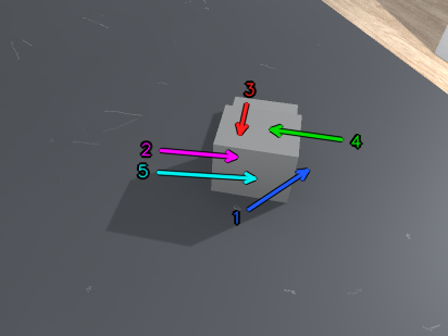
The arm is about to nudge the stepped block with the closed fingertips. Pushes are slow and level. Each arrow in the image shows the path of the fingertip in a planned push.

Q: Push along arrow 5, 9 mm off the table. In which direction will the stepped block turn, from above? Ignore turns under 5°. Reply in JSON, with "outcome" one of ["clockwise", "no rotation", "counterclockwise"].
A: {"outcome": "counterclockwise"}
